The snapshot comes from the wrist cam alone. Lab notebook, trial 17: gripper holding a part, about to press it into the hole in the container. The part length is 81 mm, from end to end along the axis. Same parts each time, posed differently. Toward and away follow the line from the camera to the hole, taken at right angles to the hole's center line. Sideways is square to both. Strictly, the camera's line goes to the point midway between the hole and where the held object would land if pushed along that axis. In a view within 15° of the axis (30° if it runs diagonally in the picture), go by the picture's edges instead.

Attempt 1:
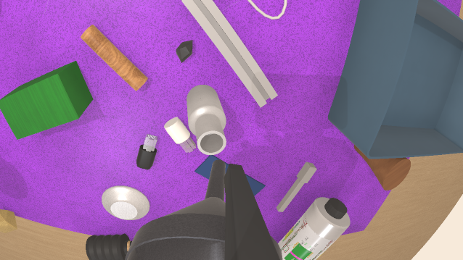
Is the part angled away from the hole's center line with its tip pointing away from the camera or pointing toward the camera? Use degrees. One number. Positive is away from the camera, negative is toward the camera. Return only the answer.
5
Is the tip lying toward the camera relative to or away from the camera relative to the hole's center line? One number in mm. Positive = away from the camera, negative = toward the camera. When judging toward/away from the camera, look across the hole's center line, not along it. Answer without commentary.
0.5
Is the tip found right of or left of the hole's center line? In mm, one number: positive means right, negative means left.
1.5
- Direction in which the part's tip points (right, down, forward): [0.10, -0.32, 0.94]

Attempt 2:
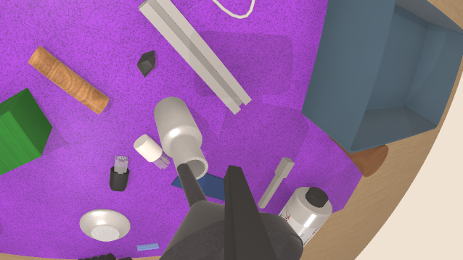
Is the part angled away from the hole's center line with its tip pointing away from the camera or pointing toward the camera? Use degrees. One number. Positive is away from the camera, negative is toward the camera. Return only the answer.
5
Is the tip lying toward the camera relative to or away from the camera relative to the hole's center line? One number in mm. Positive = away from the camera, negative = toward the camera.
-6.4
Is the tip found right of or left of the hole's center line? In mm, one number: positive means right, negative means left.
-5.5
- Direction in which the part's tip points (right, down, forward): [-0.32, -0.32, 0.89]

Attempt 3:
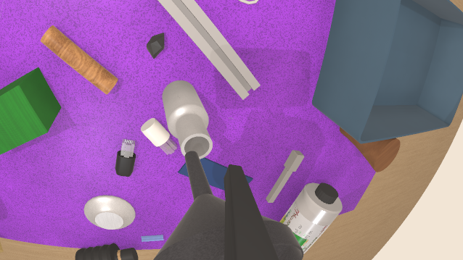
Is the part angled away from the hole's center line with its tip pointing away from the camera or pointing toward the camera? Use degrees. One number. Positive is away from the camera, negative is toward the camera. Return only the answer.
-2
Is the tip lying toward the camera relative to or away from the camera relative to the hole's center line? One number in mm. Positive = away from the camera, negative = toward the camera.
-1.3
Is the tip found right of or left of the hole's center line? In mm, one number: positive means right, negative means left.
-5.0
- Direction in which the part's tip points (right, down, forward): [-0.23, -0.43, 0.87]

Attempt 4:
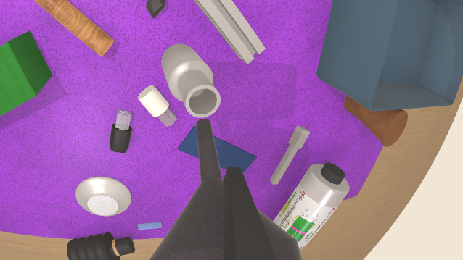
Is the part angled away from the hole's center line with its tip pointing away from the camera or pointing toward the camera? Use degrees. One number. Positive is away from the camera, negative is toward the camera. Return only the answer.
-15
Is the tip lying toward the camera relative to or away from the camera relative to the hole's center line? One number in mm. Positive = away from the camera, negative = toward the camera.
6.7
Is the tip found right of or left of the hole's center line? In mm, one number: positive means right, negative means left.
-5.6
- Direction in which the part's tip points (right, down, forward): [-0.12, -0.69, 0.71]

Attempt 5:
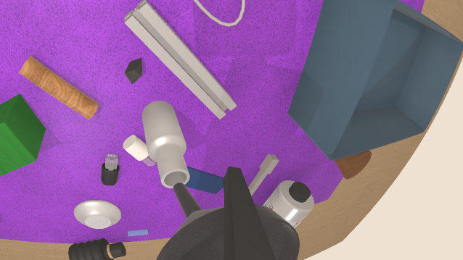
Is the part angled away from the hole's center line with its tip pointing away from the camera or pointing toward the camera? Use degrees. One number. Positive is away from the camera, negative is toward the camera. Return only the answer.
22
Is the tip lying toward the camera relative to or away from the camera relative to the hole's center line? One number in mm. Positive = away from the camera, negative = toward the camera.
-6.0
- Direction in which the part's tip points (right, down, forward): [-0.36, -0.12, 0.92]

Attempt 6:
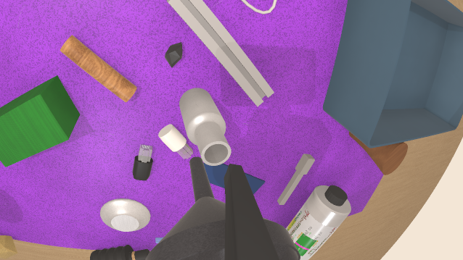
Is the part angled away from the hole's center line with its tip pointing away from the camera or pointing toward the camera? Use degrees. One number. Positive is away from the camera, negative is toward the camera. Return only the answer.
2
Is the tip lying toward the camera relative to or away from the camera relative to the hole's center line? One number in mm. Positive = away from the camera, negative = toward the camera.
-7.6
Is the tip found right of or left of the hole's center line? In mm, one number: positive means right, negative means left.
-13.7
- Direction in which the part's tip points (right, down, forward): [-0.17, -0.37, 0.91]

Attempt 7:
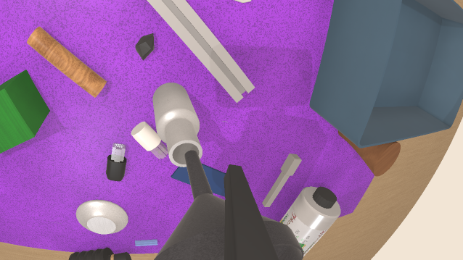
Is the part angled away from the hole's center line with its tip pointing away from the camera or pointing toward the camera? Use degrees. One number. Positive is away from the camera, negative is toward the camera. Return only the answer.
-2
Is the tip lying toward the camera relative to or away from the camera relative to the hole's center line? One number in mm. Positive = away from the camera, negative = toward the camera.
1.3
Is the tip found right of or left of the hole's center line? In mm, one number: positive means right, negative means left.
2.8
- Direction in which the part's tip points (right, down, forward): [-0.24, -0.43, 0.87]

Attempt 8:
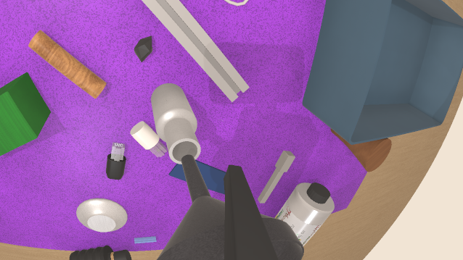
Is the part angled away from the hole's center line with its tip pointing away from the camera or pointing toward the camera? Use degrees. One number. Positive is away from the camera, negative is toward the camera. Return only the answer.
0
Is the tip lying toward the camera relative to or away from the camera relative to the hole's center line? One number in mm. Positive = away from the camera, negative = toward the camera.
0.0
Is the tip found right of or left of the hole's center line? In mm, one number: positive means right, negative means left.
0.0
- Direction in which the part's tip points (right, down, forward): [-0.27, -0.40, 0.88]
